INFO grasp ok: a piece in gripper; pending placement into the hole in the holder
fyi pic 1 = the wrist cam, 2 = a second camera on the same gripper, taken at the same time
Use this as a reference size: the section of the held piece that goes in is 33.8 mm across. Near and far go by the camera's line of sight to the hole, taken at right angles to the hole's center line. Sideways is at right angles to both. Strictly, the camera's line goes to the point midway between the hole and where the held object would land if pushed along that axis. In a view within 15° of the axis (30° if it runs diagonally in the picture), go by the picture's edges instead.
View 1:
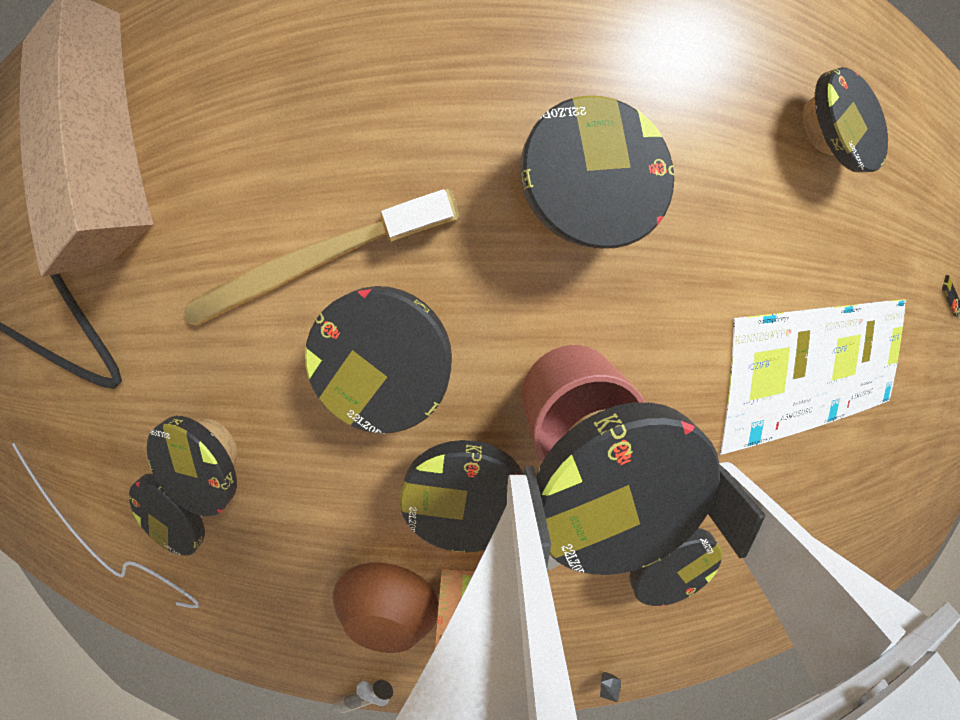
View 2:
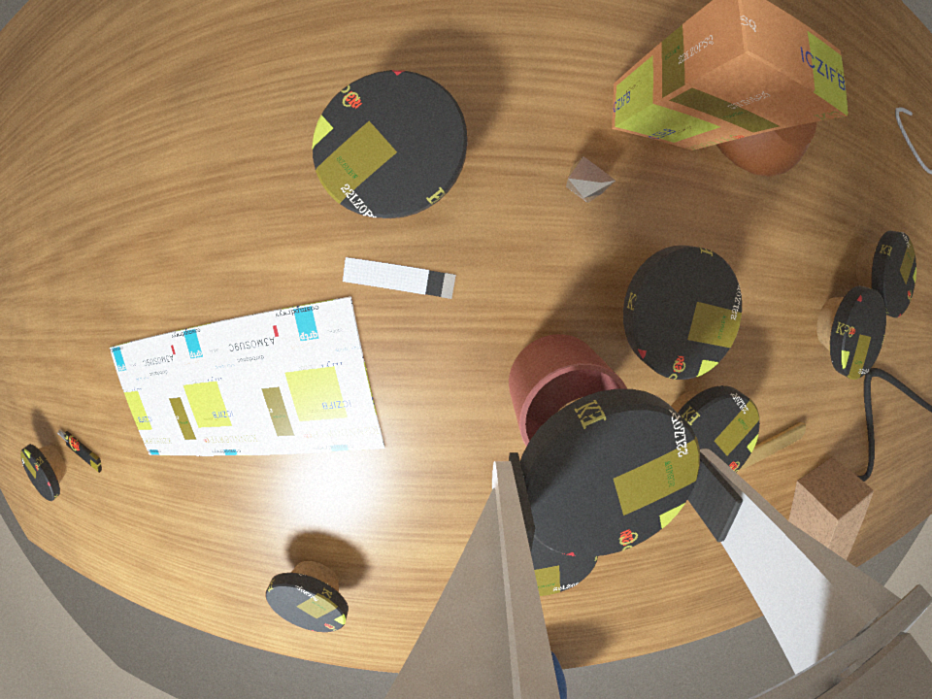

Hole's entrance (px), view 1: (593, 432)
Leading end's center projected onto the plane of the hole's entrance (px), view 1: (593, 432)
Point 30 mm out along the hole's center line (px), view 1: (623, 487)
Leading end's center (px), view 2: (587, 436)
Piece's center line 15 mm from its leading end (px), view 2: (602, 463)
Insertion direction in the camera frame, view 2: [0.00, -0.31, 0.95]
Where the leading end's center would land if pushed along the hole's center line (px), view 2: (577, 418)
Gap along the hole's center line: 11.2 mm
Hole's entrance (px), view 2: (577, 419)
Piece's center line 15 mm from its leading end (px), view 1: (619, 479)
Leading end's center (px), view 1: (603, 450)
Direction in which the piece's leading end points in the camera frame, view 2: [0.00, -0.30, 0.95]
